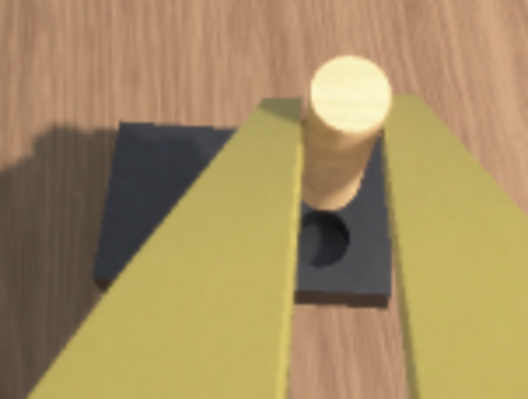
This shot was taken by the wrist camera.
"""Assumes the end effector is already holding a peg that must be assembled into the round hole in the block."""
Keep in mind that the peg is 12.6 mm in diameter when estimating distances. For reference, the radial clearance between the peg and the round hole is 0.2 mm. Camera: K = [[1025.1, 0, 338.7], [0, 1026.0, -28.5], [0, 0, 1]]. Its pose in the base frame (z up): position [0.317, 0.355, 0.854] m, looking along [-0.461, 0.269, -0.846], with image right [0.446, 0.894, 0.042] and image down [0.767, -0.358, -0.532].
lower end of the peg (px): (326, 178)
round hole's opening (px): (320, 238)
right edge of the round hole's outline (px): (349, 240)
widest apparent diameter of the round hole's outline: 59 px
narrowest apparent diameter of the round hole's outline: 57 px
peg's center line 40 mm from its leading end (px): (349, 99)
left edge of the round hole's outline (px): (291, 235)
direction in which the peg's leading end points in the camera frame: [-0.10, 0.49, 0.87]
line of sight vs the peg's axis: 19°
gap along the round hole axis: 36 mm
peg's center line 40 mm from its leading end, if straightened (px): (334, 86)
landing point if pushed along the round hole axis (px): (321, 237)
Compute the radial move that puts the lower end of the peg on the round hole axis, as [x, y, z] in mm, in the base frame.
[0.0, -0.2, 0.0]
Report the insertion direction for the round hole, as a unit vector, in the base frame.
[0.00, 0.00, -1.00]
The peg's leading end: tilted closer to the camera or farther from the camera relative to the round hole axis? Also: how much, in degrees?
farther, 3°
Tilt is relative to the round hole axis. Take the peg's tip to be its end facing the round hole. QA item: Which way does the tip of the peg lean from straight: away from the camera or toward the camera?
The tip leans 3° away from the camera.
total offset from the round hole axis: 0 mm
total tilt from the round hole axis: 4°
